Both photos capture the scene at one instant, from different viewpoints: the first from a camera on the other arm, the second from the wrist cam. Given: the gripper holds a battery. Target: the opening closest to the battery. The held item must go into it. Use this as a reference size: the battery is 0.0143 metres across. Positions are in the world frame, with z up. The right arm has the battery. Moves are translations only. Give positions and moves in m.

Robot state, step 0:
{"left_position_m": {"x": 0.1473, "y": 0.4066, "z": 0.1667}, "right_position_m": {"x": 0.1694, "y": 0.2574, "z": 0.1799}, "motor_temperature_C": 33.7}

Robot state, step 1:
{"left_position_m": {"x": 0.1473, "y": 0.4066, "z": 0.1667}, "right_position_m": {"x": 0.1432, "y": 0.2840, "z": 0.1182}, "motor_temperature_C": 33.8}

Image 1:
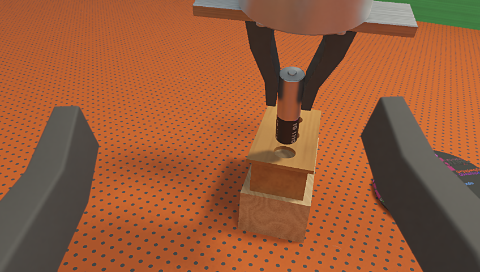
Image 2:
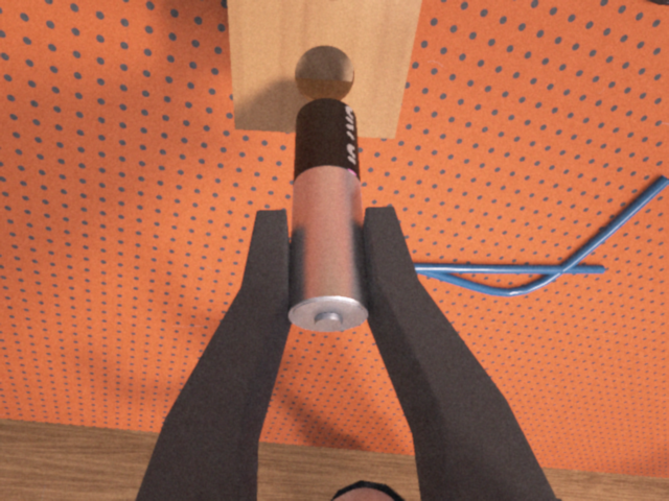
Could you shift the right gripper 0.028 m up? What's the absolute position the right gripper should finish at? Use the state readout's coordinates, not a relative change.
{"x": 0.1432, "y": 0.2840, "z": 0.1462}
